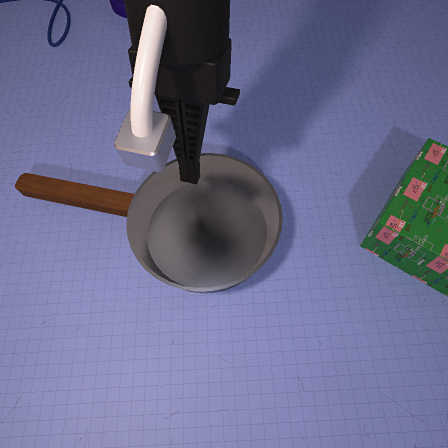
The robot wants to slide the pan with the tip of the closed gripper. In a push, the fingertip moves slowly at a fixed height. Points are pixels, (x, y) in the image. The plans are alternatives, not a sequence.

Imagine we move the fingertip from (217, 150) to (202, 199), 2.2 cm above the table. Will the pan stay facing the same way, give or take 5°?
Yes.

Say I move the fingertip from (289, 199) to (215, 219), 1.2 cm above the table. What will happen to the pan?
It slides along with almost no turn.

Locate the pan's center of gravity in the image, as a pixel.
(196, 225)
